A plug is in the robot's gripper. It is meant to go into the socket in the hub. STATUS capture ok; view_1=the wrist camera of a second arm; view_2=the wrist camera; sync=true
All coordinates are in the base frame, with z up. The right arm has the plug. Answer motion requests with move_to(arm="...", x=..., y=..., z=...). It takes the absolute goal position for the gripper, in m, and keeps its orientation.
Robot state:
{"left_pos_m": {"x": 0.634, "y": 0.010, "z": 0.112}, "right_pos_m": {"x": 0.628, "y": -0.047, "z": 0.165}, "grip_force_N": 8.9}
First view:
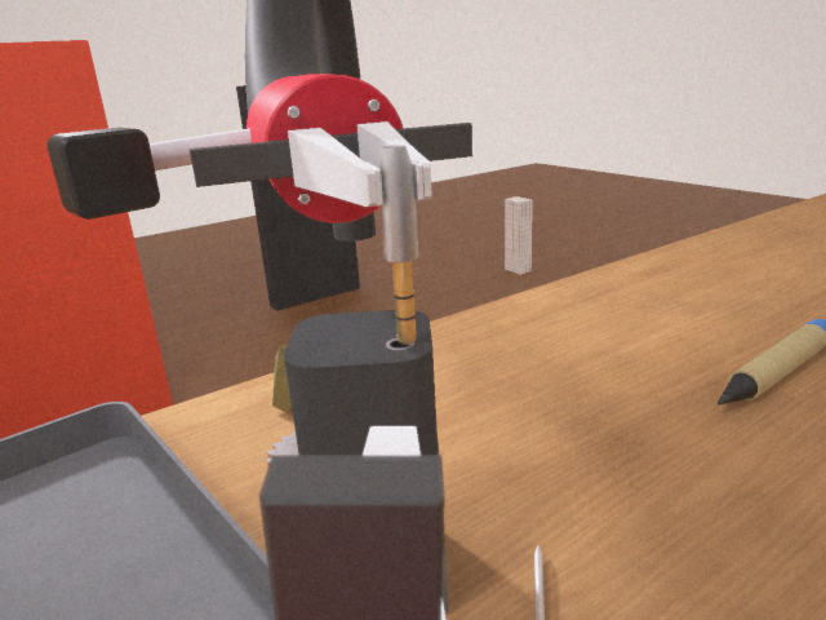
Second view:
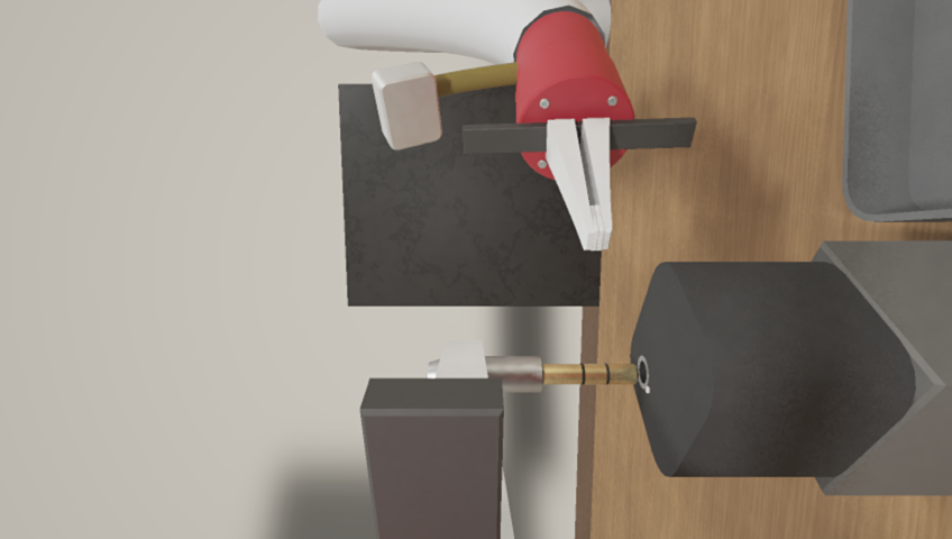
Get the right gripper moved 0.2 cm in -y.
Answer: move_to(arm="right", x=0.628, y=-0.049, z=0.165)

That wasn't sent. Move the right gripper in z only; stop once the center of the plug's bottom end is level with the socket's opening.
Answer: move_to(arm="right", x=0.628, y=-0.047, z=0.164)
